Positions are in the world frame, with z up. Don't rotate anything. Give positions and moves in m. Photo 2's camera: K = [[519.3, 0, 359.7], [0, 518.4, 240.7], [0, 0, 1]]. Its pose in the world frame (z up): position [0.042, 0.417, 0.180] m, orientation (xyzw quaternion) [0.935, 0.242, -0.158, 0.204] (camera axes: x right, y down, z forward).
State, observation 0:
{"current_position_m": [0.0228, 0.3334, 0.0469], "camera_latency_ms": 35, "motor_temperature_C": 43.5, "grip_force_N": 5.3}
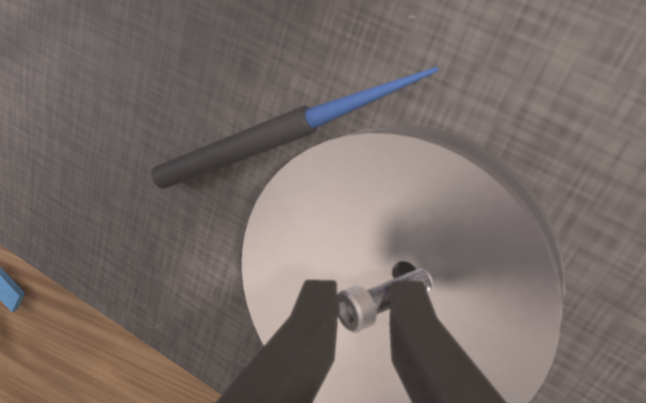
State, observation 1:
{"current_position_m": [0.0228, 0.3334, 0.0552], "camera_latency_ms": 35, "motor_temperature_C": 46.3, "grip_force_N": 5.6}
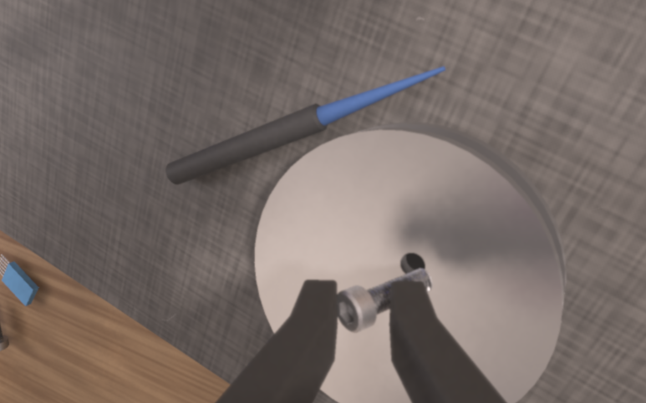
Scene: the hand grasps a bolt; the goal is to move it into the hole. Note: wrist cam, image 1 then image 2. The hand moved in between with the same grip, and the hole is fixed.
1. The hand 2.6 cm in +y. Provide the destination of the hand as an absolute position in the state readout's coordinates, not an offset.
[0.0228, 0.3594, 0.0552]
